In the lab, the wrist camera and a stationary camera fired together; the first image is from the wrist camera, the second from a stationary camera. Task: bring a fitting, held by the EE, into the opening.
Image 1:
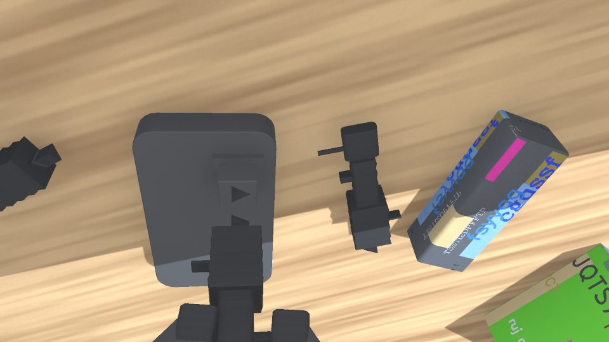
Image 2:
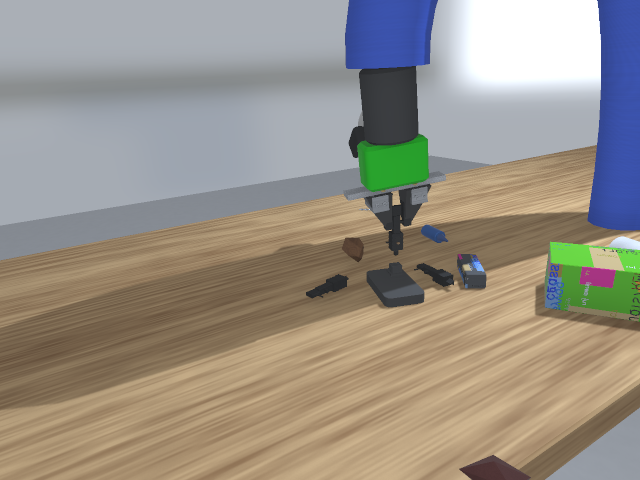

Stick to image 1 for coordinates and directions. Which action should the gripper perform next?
It's lined up and straight, so guide it straight in.
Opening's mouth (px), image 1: (238, 194)
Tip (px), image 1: (237, 221)
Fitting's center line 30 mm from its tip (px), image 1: (235, 312)
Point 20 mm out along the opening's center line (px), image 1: (237, 245)
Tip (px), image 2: (395, 254)
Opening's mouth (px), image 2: (395, 264)
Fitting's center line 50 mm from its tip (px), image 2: (396, 211)
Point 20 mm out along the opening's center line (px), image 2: (395, 247)
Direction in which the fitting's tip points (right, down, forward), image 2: [0.05, 0.94, 0.33]
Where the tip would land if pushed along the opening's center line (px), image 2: (395, 264)
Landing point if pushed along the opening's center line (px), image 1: (238, 194)
